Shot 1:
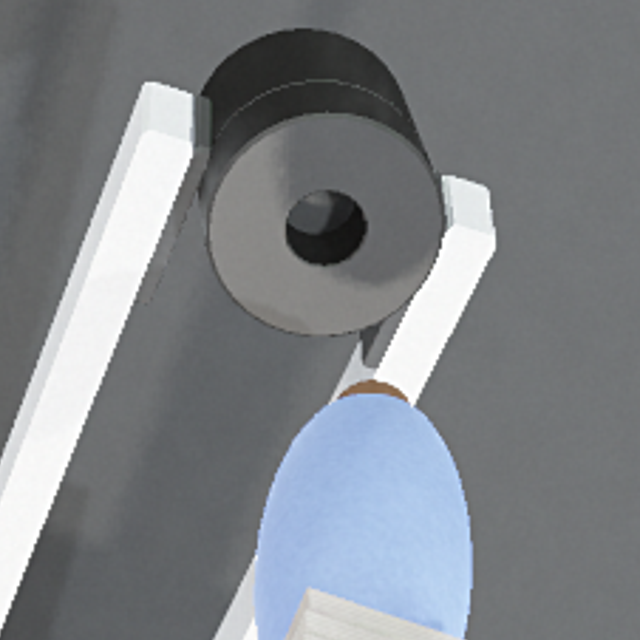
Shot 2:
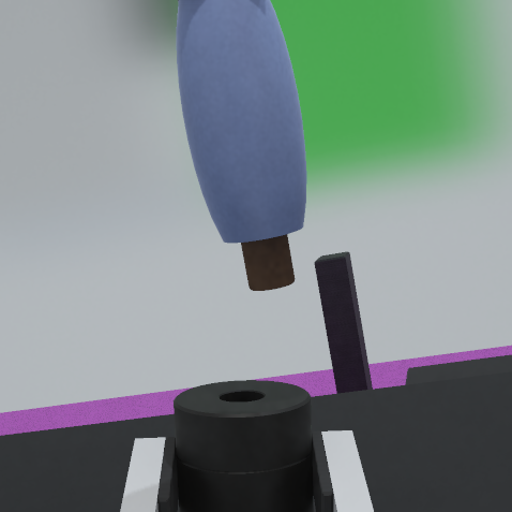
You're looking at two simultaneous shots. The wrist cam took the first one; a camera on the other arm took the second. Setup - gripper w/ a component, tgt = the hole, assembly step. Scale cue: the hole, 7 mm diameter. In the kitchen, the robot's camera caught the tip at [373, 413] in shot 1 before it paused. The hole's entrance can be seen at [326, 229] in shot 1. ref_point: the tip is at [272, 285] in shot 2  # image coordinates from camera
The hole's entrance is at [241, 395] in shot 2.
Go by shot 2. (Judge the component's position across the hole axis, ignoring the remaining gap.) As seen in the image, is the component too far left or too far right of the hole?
Too far right
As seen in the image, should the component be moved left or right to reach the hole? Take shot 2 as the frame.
Left
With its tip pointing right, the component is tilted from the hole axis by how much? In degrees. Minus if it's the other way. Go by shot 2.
8
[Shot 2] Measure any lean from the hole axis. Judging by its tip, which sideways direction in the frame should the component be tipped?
Left
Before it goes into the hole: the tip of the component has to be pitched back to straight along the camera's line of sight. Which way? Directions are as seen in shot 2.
Toward the lens
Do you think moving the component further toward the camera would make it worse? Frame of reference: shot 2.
Yes
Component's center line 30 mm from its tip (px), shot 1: [360, 606]
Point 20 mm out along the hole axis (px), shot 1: [352, 325]
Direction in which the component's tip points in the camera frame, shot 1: [0.05, -0.49, 0.87]
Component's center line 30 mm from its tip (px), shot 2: [234, 70]
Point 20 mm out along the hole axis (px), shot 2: [236, 267]
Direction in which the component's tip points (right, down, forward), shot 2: [0.18, 0.96, 0.22]
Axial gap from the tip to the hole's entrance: 18 mm
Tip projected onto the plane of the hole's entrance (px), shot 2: [276, 408]
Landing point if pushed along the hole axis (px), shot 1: [348, 322]
